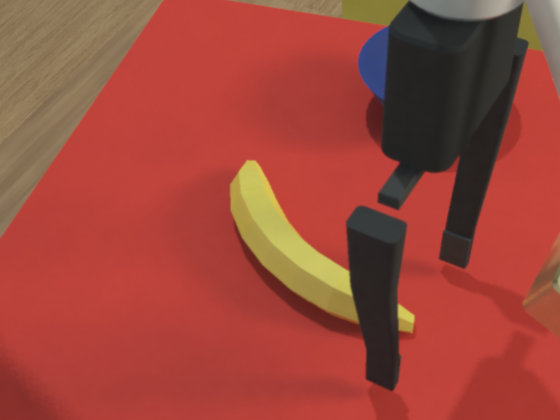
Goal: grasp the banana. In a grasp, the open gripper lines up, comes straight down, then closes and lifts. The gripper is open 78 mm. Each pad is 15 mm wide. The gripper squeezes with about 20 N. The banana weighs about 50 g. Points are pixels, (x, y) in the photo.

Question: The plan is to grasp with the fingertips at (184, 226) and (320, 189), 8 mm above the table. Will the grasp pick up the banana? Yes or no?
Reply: Yes
